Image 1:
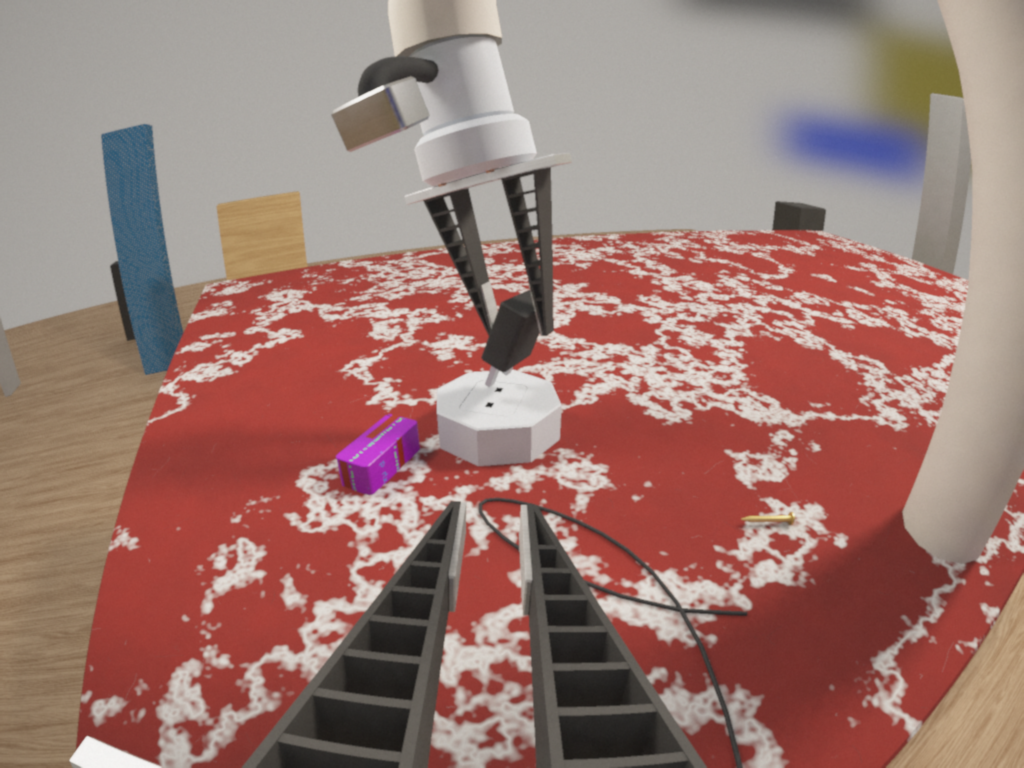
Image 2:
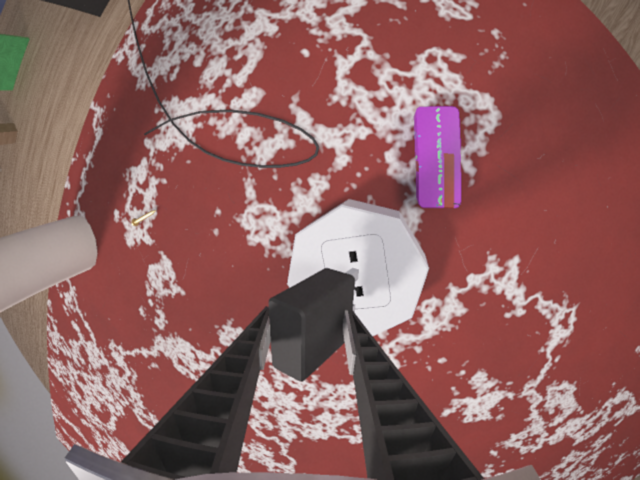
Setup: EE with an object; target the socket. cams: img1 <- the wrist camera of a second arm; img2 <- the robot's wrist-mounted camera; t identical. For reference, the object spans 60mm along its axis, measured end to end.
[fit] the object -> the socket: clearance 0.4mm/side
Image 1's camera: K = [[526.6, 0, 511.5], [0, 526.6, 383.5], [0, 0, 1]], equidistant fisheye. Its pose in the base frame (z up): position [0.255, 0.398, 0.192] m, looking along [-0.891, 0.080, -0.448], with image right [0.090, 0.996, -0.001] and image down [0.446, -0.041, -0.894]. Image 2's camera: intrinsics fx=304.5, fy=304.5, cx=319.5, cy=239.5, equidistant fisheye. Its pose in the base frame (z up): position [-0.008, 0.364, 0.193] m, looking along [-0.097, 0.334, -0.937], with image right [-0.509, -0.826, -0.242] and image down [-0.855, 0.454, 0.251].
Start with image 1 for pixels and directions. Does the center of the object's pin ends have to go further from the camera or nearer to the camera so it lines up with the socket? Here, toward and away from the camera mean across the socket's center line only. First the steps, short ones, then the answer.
Image 1: tip at [497, 378], socket at [494, 397]
Image 2: tip at [354, 291], socket at [356, 274]
Let g be the gap along the axis, d the offset away from image 1's camera, and s the offset to the right in image 1
s ≈ 2.5 mm
In image 1 it looks 12.0 mm out along the axis: 0.88 g + 0.47 d = 12.0
In image 2 it looks 2.1 mm across the axis (right is positive): 0.71 d - 0.71 s = 2.1
Solving: g = 10.7 mm, d = 5.5 mm
Answer: Nearer
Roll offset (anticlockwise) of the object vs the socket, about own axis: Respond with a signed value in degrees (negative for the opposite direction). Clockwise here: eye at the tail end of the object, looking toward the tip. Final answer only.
-15
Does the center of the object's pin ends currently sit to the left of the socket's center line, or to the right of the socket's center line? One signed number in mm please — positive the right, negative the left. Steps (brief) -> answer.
Tip at [497, 378], socket at [494, 397]
Gap along the axis ≈ 10.7 mm
Pushed straight in, it lands at [498, 393]
Its miss has a component of 3.7 px to the right
Scale that way ≈ 1.5 px/mm
Offset = 3.7 / 1.5 = 2.5 mm
Answer: 2.5
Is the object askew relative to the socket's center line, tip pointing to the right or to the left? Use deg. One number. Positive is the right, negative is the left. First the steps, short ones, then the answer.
Tip at [497, 378]
50 mm back along its center line: [522, 315]
If it were straight, that would be at [496, 307]
The difference has a component of 25.3 px to the right
At about 1.61 px/mm, that's 25.3 / 1.61 = 15.7 mm
Its tail end leans asin(15.7 / 50) = 18° that way, so its tip points to the left
Answer: -18
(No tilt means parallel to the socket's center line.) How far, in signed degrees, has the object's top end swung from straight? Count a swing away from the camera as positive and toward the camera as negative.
-9°
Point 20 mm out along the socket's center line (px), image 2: [351, 288]
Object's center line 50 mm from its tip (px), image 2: [299, 332]
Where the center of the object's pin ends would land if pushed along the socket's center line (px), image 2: [356, 283]
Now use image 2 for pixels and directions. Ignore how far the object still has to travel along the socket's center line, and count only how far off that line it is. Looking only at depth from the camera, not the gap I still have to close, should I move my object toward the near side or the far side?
Toward the near side.
